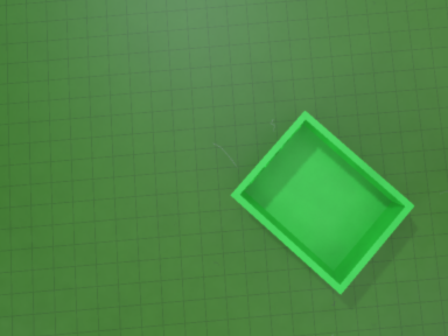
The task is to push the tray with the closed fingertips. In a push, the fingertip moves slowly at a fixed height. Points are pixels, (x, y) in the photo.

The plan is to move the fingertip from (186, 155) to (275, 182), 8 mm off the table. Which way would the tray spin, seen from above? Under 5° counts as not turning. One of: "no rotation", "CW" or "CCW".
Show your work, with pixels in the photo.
In the photo, it goes mostly right.
The center of mass is at (319, 197).
The push's line passes through the center of mass.
Pushing right, through the center of mass, slides it with almost no turn.
Answer: no rotation
